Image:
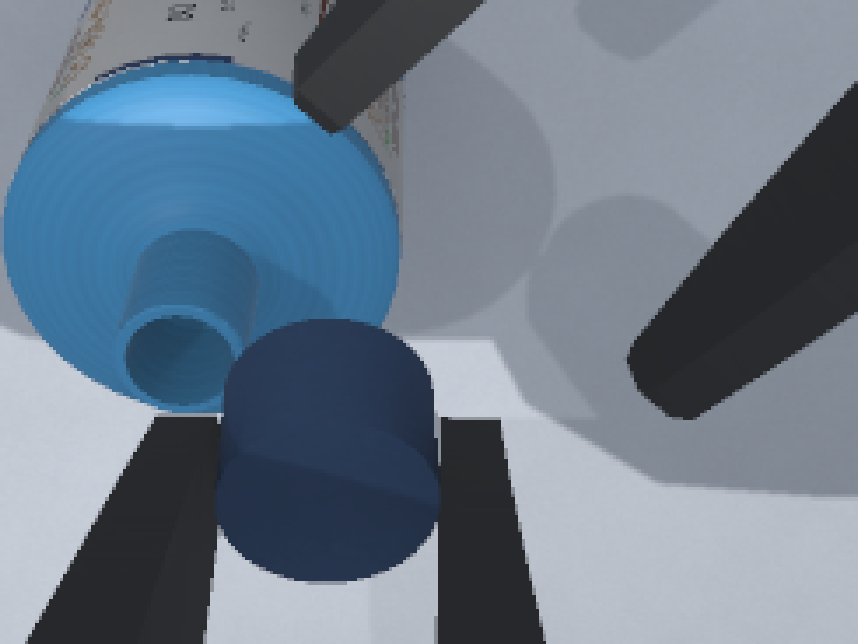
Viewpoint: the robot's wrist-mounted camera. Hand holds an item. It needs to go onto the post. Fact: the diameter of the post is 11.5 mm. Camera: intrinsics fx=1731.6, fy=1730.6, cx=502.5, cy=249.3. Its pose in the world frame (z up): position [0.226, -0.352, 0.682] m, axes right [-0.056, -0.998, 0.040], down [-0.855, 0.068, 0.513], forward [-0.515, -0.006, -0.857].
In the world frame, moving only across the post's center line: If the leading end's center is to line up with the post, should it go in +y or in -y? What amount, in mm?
+y, 14 mm
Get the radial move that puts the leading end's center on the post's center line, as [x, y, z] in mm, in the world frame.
[-1.8, 13.6, 0.0]
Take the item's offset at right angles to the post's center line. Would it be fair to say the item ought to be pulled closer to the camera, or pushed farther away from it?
pushed
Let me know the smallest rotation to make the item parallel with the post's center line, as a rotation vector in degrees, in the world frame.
[-2, 6, 0]
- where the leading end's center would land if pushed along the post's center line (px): (334, 333)
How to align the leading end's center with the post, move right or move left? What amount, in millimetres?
left, 13 mm
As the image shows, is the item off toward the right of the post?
Yes
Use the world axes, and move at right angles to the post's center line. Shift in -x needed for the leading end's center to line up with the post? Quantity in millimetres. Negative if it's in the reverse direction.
2
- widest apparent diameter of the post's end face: 134 px
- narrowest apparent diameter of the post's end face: 108 px
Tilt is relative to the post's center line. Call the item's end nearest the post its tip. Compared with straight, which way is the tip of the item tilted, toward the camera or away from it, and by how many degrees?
Toward the camera, 5°
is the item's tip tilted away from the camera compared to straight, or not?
no
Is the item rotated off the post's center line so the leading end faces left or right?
left
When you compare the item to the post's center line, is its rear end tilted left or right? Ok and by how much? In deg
right, 3 deg
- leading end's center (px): (329, 397)
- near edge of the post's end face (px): (186, 306)
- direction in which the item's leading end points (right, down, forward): [-0.08, -0.59, 0.80]
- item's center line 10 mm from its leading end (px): (328, 483)
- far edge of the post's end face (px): (173, 414)
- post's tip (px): (179, 361)
